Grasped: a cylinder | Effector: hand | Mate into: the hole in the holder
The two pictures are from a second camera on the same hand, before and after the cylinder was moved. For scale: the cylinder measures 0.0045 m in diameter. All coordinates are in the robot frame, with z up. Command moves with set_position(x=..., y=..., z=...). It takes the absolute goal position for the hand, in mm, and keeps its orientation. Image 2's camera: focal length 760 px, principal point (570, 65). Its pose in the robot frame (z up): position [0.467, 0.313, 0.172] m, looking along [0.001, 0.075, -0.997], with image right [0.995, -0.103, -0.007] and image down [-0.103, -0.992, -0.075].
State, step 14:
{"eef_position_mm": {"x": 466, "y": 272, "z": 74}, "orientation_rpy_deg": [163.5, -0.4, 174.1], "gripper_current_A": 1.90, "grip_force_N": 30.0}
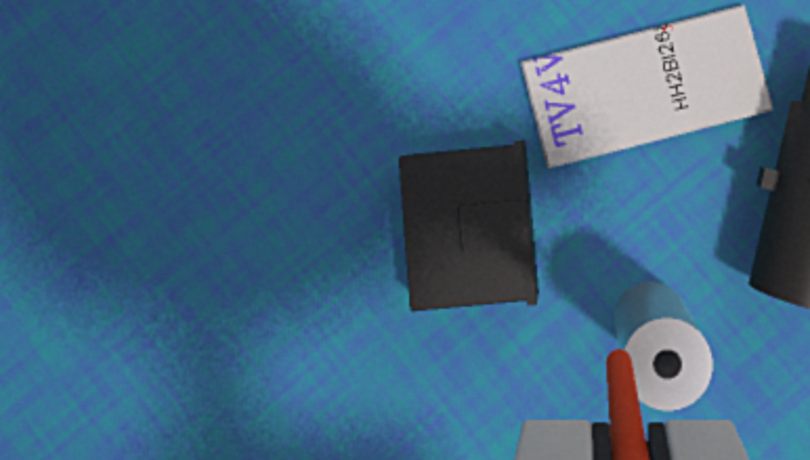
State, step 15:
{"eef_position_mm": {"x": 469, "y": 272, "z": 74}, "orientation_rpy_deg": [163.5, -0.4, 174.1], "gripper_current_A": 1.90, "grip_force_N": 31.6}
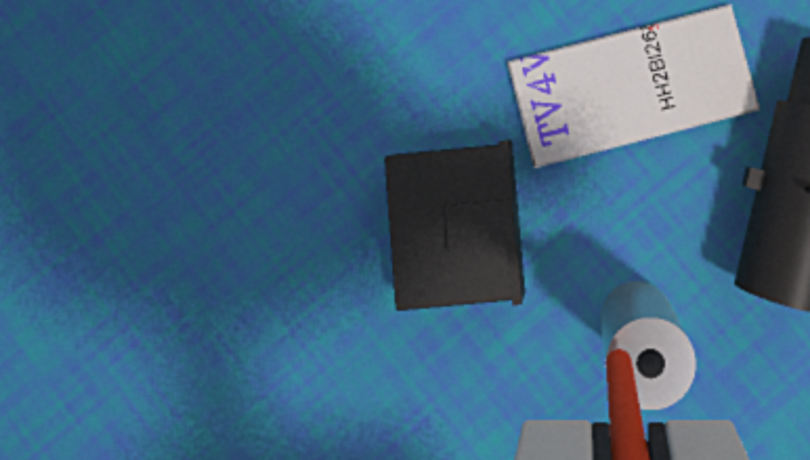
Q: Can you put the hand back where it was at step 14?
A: set_position(x=466, y=272, z=74)
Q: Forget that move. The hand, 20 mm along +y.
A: set_position(x=469, y=292, z=74)
